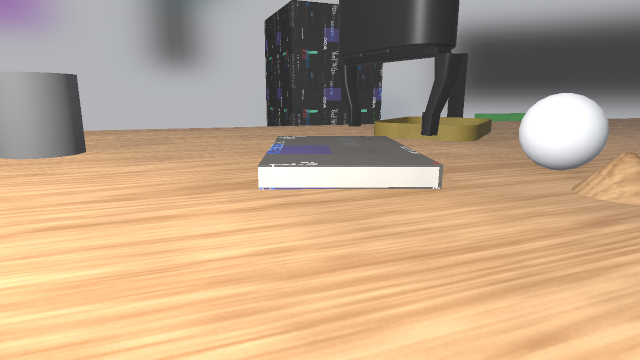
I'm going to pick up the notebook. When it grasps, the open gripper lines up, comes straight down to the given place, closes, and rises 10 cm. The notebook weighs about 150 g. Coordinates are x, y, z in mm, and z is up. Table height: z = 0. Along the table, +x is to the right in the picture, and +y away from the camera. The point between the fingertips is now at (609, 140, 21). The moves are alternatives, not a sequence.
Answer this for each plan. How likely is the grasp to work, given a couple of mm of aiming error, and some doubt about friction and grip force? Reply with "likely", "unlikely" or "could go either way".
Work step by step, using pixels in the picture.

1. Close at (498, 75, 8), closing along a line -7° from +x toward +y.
Open fingertips: (179, 154) and (304, 157)
Their height above the table: 8 mm
Way in: a finger hits the notebook at (306, 149).
Answer: unlikely

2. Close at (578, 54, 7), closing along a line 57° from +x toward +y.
Open fingertips: (321, 174) and (388, 154)
Their height above the table: 7 mm
Way in: a finger hits the notebook at (383, 145).
Answer: unlikely
